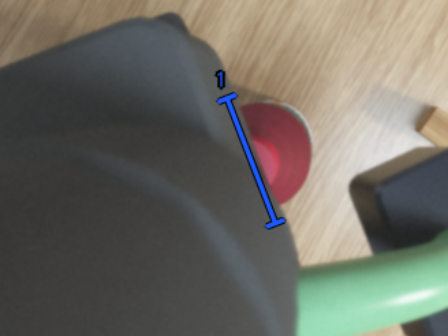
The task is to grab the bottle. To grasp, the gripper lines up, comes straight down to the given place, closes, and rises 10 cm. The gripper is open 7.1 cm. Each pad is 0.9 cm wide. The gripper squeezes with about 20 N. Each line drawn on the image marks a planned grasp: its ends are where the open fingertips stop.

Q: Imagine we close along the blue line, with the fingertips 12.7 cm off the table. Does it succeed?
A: Yes
